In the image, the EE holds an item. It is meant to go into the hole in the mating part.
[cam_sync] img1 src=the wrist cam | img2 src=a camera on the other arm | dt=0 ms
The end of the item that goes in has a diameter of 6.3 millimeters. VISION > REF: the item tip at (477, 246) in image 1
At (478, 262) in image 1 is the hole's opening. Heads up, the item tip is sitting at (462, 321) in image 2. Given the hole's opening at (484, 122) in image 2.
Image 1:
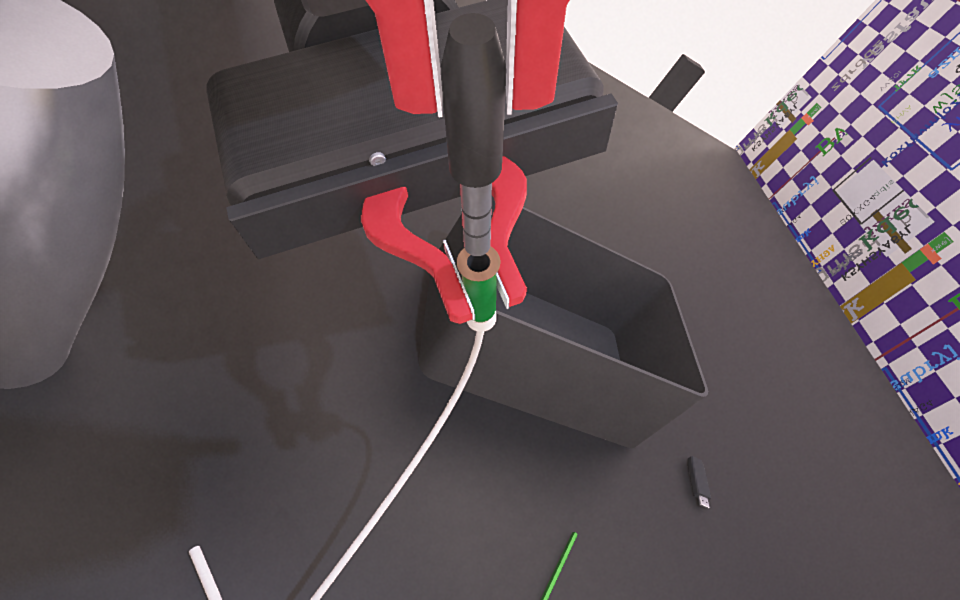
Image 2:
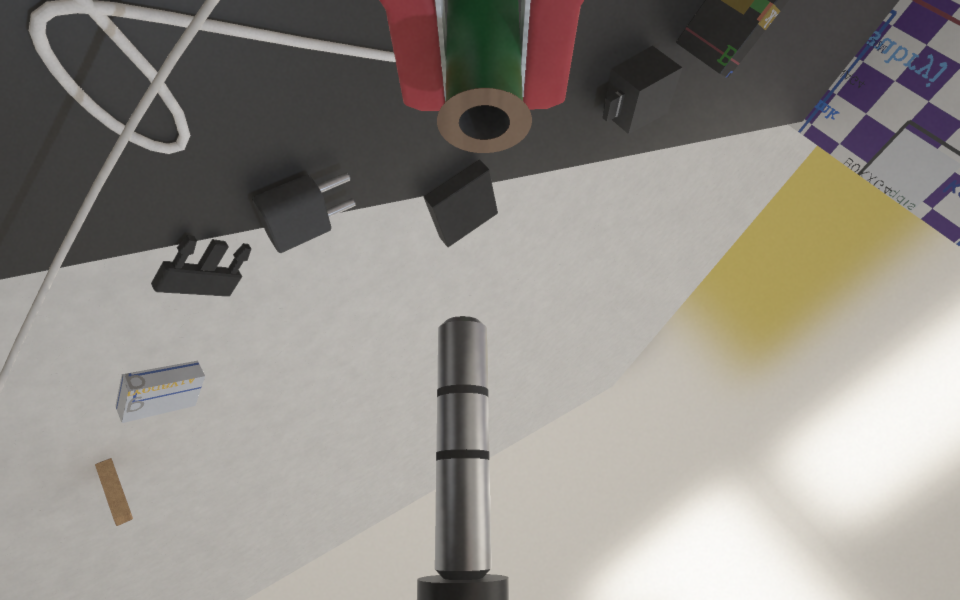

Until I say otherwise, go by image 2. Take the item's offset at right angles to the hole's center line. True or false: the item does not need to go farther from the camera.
True
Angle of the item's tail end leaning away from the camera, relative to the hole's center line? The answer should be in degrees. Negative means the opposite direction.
1
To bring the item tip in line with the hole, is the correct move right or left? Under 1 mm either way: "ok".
right
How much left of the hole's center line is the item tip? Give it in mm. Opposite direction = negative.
2.9
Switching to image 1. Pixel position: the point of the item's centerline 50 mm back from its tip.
(473, 84)
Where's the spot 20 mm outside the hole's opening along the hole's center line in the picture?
(476, 222)
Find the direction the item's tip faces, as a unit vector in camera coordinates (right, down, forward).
[0.01, 0.42, 0.91]
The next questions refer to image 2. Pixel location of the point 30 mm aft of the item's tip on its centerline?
(463, 578)
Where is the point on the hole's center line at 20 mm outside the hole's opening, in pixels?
(486, 258)
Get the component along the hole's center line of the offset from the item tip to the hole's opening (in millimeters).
24.4 mm
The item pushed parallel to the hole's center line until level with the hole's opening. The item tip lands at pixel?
(463, 166)
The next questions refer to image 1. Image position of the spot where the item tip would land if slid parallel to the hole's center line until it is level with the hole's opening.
(479, 292)
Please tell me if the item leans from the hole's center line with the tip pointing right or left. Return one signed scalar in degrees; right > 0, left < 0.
-1
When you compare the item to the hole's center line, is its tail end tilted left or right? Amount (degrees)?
right, 1°
